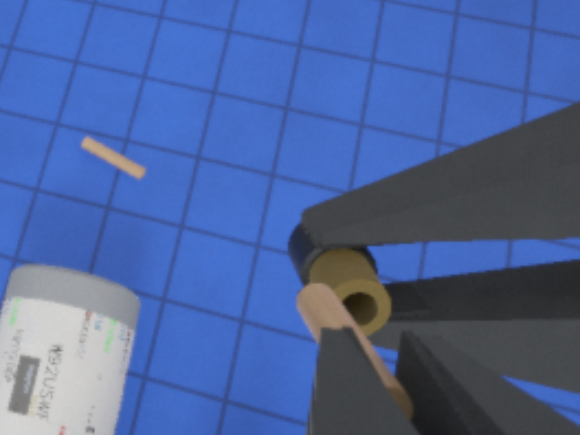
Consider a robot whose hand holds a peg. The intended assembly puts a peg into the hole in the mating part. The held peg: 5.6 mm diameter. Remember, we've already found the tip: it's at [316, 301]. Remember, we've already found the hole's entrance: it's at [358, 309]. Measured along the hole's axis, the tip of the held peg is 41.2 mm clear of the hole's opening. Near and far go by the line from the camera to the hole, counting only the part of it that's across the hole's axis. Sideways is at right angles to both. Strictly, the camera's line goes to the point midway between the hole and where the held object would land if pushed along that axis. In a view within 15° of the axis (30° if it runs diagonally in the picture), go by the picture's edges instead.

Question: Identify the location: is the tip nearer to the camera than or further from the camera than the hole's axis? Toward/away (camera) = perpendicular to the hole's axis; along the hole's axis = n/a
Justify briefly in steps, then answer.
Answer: Tip at [316, 301], hole at [358, 309]
Gap along the axis ≈ 41.2 mm
Pushed straight in, it lands at [264, 191]
Its miss has a component of 146.8 px nearer to the camera
Scale that way ≈ 4.83 px/mm
Offset = 146.8 / 4.83 = 30.4 mm
Answer: Nearer

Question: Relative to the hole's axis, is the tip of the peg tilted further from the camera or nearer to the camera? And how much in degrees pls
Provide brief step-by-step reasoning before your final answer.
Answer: If it were straight, the peg would be seen about 32° from end-on
It's seen about 25° from end-on
Its back end leans 32 - 25 = 7° nearer to the camera, so its tip points further from the camera
Answer: 7° further

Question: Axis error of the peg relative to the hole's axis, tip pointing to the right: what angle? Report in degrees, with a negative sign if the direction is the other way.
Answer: -4

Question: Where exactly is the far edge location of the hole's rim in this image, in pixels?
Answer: [366, 324]

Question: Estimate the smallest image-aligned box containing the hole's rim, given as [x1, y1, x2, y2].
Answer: [338, 292, 378, 326]

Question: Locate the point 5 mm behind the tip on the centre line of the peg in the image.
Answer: [325, 315]

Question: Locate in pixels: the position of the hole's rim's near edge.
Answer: [350, 294]

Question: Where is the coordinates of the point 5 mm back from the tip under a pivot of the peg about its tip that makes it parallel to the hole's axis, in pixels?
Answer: [324, 320]
